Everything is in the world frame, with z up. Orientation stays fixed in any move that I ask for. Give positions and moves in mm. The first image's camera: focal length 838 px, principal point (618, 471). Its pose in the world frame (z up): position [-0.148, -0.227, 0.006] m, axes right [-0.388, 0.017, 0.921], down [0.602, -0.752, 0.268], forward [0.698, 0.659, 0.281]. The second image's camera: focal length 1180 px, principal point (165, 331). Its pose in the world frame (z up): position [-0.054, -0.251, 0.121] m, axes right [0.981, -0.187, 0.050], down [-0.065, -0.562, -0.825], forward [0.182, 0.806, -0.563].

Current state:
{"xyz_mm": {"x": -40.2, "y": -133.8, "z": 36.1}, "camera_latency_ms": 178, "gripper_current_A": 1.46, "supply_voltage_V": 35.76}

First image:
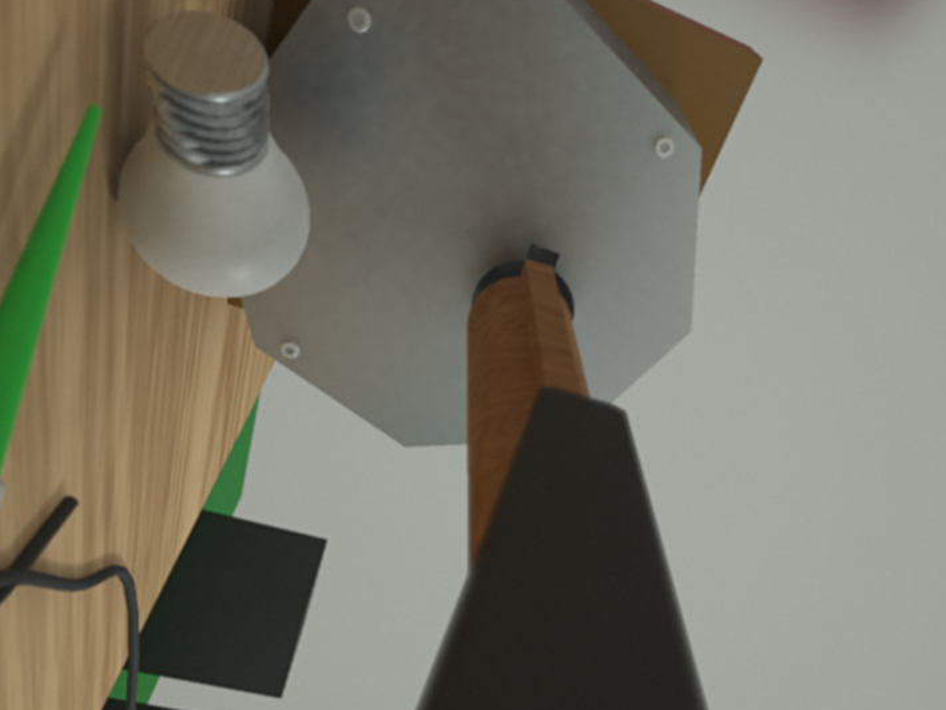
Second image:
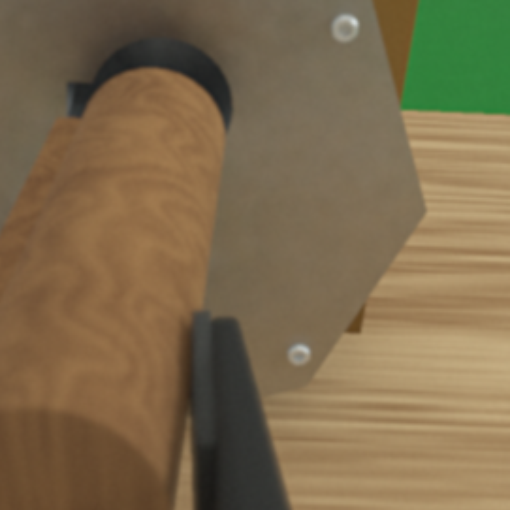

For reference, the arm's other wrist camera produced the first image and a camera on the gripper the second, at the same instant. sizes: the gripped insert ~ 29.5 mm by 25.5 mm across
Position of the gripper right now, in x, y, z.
{"x": -40.2, "y": -133.8, "z": 36.1}
